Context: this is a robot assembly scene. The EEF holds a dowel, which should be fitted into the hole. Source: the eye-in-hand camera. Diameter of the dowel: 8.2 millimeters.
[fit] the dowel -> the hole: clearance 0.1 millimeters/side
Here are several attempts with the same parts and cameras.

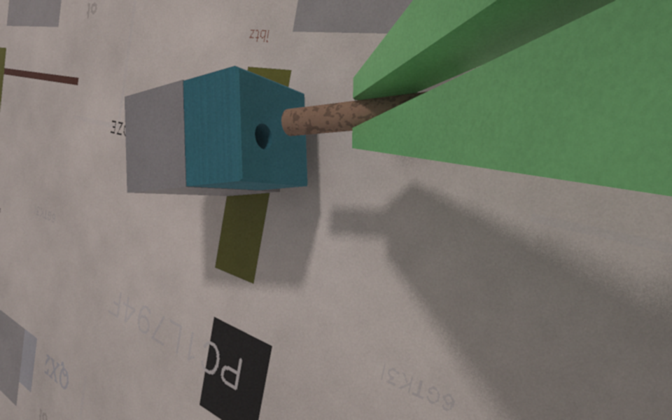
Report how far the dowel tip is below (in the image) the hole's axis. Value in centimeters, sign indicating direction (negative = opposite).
-0.3
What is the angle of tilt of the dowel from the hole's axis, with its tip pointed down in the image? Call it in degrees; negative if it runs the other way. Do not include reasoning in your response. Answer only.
-3
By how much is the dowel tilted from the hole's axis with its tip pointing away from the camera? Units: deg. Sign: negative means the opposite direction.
1
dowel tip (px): (289, 122)
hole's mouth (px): (263, 136)

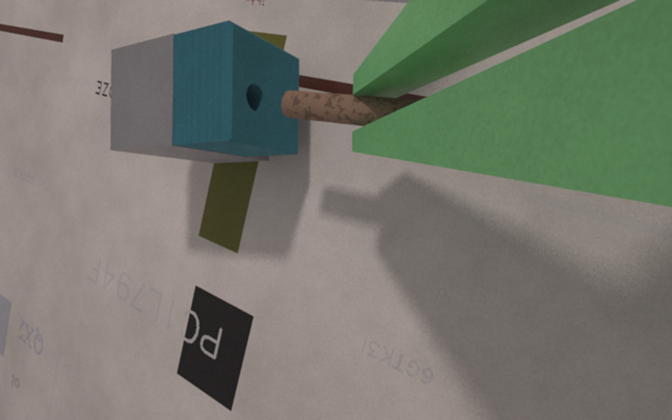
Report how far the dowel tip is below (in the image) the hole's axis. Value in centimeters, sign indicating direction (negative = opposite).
0.3
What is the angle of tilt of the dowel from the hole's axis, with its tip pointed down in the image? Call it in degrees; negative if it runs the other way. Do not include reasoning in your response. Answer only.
-9
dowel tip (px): (289, 104)
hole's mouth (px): (255, 97)

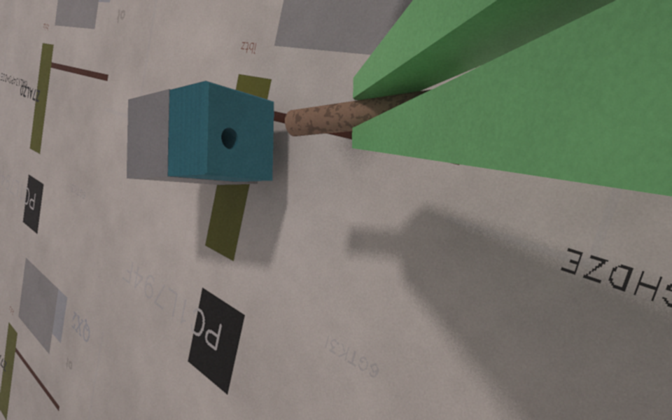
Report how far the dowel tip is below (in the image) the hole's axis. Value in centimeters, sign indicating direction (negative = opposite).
-0.2
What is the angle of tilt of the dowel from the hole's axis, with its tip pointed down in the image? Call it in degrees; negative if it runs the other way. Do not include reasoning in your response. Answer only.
0
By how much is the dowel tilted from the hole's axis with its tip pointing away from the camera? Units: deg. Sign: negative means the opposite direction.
0
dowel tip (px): (293, 123)
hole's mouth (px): (229, 138)

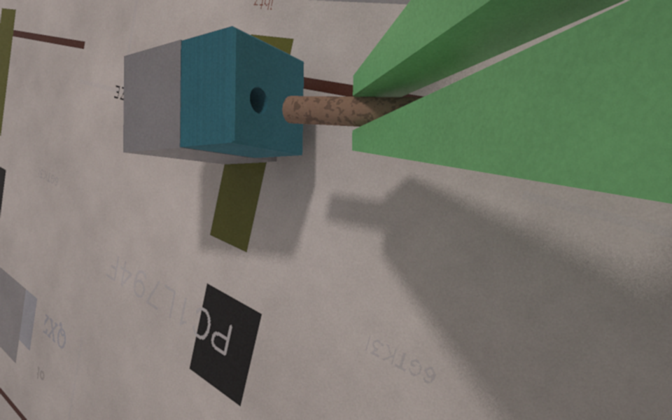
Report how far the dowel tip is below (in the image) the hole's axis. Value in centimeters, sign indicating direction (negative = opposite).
0.4
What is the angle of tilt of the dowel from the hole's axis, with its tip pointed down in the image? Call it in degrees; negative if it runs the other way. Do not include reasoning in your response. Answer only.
-7
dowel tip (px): (291, 109)
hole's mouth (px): (258, 100)

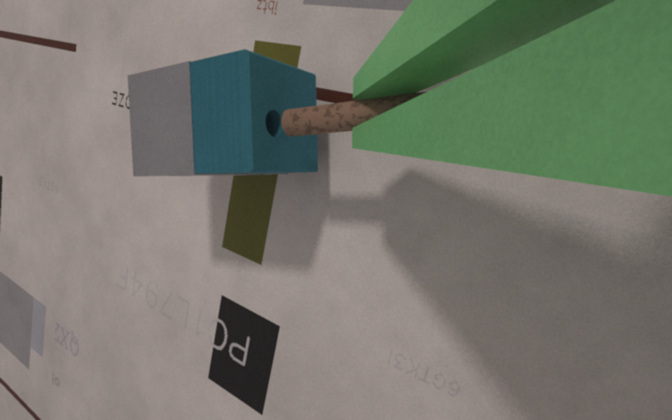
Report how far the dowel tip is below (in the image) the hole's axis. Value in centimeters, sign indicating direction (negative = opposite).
0.0
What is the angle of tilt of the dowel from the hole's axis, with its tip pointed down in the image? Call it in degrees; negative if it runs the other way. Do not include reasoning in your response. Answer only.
0
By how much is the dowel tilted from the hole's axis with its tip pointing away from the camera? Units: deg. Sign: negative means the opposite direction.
0
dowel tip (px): (289, 123)
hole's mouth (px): (274, 123)

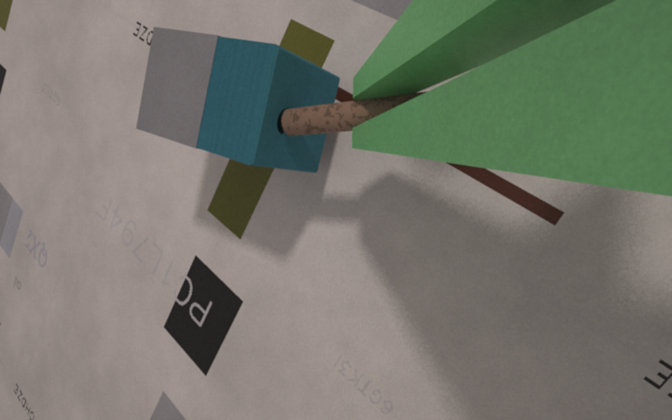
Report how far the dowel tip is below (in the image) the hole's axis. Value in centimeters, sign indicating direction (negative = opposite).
0.0
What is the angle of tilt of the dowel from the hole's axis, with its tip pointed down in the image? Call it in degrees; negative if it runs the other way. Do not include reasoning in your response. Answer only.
16
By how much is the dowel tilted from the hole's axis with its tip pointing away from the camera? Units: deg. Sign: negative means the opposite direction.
0
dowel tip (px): (289, 122)
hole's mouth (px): (286, 121)

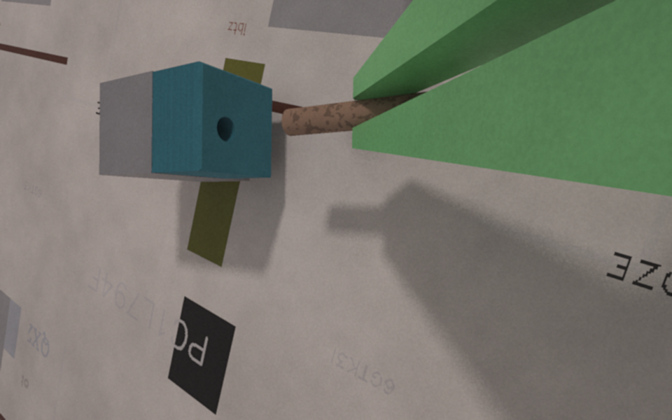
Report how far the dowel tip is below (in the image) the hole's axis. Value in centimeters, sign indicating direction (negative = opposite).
0.0
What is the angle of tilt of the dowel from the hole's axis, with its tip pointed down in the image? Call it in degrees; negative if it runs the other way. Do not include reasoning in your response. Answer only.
0
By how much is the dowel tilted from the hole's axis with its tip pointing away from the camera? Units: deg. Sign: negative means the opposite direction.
0
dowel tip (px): (289, 122)
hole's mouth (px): (226, 129)

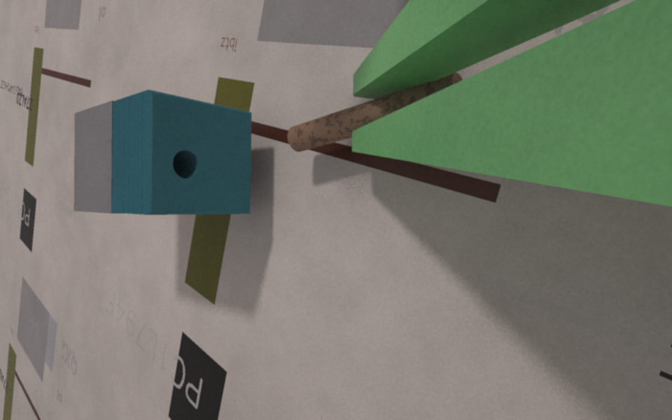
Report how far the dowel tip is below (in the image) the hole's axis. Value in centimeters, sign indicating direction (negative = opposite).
-0.4
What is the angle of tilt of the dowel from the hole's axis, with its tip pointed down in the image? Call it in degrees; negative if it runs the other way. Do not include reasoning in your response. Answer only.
7
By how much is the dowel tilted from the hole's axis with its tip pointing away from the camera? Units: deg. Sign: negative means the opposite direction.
-3
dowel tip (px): (296, 139)
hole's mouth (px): (186, 164)
